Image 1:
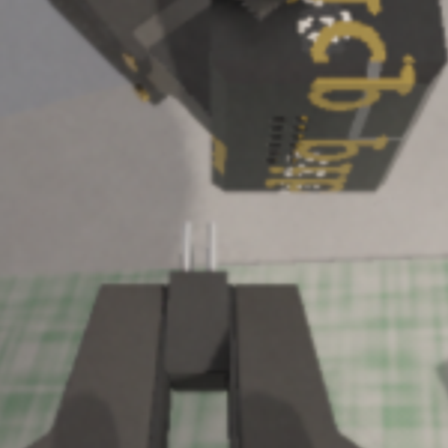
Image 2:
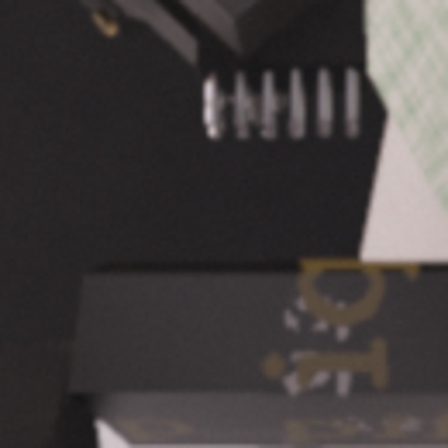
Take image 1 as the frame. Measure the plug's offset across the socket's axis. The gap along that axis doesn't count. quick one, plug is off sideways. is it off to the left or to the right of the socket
to the left
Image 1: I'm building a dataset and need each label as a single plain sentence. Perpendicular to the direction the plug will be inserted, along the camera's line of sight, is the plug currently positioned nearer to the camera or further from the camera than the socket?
It is positioned nearer to the camera.
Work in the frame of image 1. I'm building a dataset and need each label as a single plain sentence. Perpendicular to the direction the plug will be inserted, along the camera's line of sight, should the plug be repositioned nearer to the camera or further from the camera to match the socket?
It should be repositioned further from the camera.
